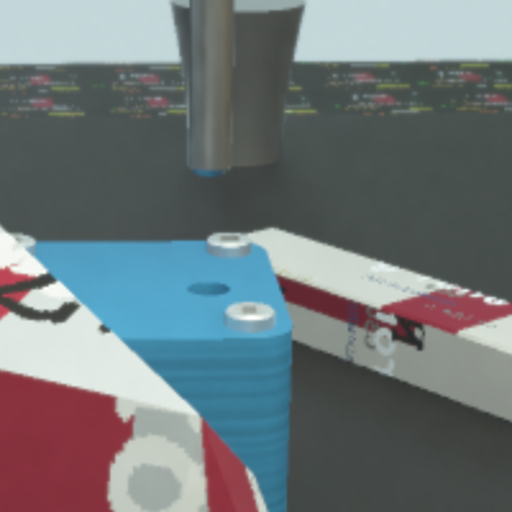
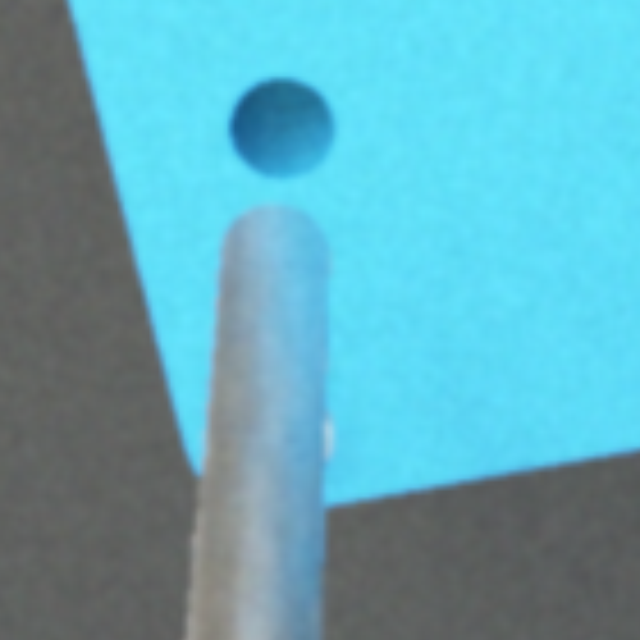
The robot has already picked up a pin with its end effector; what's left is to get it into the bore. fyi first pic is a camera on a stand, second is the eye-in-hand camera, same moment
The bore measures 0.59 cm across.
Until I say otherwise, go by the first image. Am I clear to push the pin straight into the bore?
Yes. It's lined up and straight, so guide it straight in.
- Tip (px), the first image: (210, 172)
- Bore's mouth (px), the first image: (208, 288)
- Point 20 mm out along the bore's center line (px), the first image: (210, 139)
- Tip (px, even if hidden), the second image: (275, 248)
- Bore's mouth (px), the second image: (282, 128)
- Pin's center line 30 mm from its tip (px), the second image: (260, 531)
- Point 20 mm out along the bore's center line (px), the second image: (273, 284)
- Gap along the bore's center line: 15.7 mm
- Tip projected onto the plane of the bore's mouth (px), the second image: (282, 128)
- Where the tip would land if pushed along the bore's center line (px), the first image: (208, 288)
